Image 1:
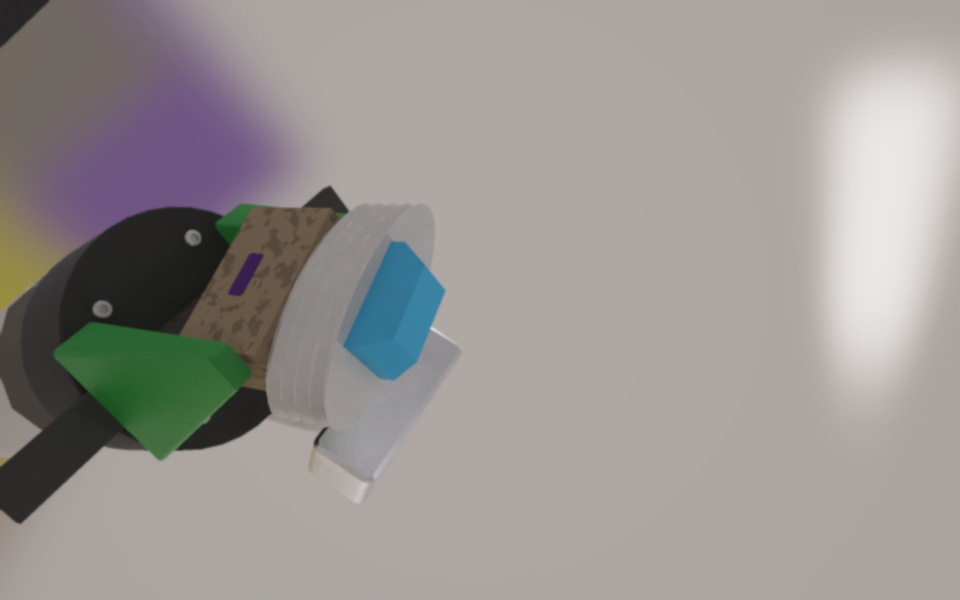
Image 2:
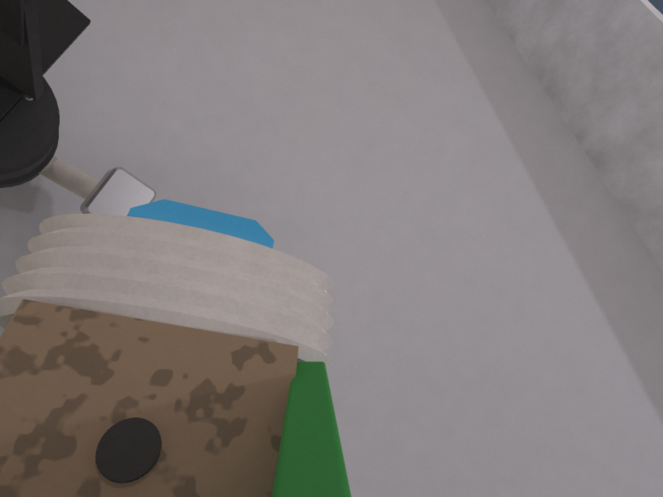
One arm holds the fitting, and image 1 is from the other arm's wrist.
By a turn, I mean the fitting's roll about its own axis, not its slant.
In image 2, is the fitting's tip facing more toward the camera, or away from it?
Away

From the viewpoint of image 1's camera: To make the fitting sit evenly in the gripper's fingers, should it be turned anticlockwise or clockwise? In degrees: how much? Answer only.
Clockwise, 18.9 degrees
